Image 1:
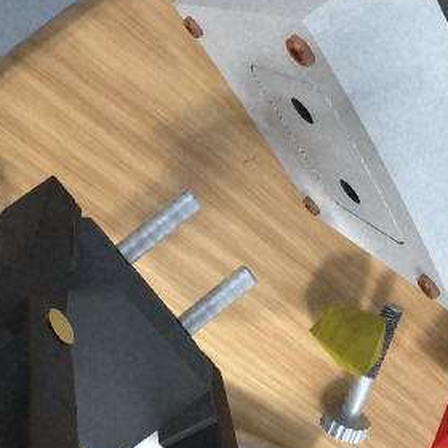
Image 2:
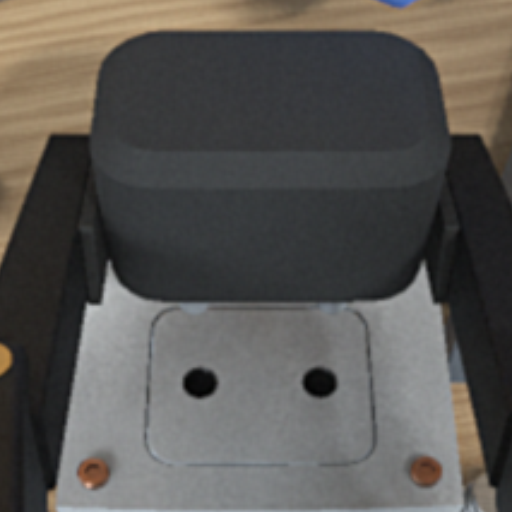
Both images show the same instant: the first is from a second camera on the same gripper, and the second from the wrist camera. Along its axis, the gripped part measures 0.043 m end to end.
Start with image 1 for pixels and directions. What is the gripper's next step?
It's lined up and straight, so slide it straight in.
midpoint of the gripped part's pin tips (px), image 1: (224, 236)
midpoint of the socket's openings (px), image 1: (327, 152)
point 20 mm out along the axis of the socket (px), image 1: (242, 222)
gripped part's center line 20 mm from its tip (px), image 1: (135, 307)
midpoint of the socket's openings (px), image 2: (260, 382)
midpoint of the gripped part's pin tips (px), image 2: (263, 303)
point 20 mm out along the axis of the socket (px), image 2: (262, 318)
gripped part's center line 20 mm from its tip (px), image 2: (266, 217)
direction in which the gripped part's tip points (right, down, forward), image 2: [0.00, 0.65, 0.76]
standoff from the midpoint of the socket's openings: 24.0 mm
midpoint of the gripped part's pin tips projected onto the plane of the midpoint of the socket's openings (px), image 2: (260, 382)
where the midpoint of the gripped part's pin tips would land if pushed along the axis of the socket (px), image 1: (326, 152)
